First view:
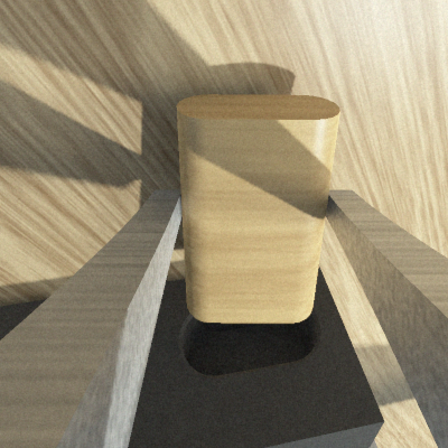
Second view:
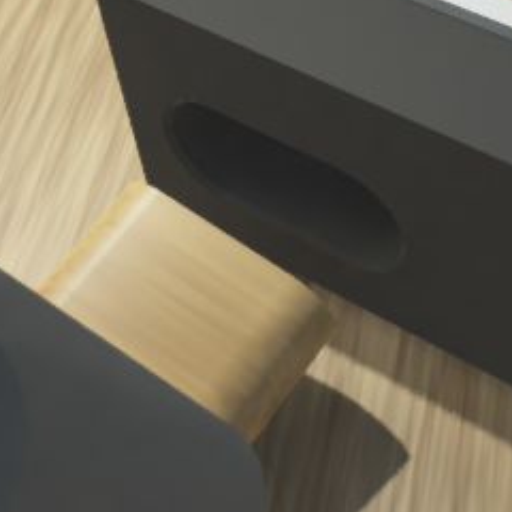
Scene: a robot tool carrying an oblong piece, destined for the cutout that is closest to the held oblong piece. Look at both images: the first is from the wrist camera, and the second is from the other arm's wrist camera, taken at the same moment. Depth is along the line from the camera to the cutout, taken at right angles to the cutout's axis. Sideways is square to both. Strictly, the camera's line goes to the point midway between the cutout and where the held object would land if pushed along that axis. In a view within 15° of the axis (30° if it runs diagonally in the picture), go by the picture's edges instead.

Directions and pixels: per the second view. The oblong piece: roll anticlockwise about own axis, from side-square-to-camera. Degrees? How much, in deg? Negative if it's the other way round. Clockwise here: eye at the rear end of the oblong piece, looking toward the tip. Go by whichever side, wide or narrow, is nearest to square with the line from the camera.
19.8

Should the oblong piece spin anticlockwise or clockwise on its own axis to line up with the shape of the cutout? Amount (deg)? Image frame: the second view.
anticlockwise, 9.3°

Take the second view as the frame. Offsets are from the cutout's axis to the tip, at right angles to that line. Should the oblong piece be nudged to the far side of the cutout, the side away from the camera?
No

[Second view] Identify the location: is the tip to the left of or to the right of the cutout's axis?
right

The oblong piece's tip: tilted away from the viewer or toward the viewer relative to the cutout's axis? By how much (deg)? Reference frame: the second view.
toward, 8.7°
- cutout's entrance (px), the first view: (250, 331)
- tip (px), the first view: (249, 299)
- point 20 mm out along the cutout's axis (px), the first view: (252, 293)
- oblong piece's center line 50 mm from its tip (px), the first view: (256, 148)
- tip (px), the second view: (230, 255)
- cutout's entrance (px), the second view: (278, 186)
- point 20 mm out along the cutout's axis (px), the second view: (191, 283)
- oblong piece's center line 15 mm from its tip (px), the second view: (163, 339)
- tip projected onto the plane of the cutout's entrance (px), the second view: (281, 199)
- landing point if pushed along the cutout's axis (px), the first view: (248, 321)

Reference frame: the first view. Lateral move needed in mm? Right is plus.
1 mm

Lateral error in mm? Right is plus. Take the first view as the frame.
-1 mm
